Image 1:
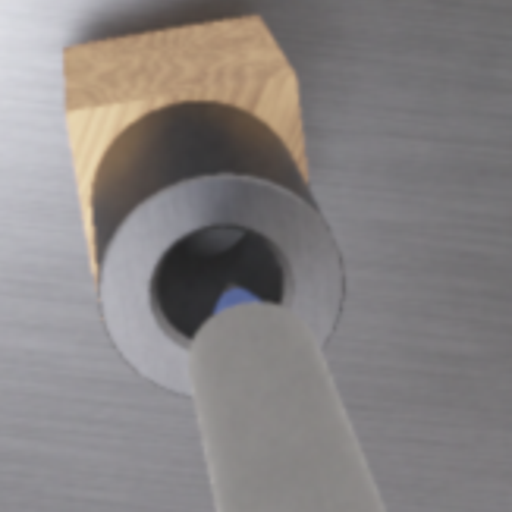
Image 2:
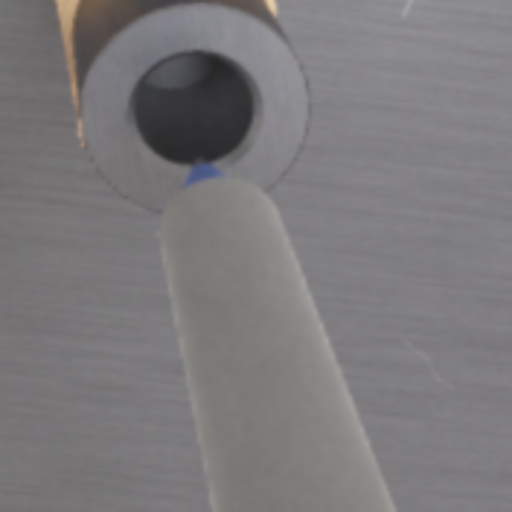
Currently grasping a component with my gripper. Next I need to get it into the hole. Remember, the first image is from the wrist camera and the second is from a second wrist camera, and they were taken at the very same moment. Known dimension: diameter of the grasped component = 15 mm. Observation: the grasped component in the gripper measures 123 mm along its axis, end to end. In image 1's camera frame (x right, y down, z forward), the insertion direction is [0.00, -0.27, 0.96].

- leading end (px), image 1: [231, 288]
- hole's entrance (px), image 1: [221, 291]
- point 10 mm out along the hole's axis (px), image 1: [231, 327]
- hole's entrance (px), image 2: [195, 114]
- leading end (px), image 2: [199, 163]
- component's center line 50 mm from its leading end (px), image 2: [268, 397]
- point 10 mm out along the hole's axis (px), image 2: [205, 145]
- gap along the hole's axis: 7.2 mm
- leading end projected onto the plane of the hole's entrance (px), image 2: [192, 140]
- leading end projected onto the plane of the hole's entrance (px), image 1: [224, 264]
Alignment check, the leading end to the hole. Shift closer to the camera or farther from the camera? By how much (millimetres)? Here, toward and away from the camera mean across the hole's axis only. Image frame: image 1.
farther, 3.7 mm
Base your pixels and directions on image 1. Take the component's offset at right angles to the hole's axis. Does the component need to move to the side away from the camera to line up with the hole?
Yes
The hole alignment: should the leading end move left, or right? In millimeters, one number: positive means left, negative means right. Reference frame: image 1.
1.4
